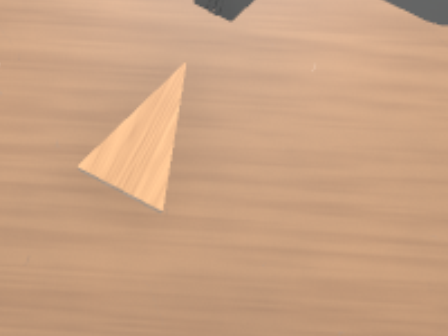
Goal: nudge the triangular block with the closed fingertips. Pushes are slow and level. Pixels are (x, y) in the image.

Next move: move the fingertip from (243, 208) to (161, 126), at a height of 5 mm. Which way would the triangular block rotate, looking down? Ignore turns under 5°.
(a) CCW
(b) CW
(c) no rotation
a
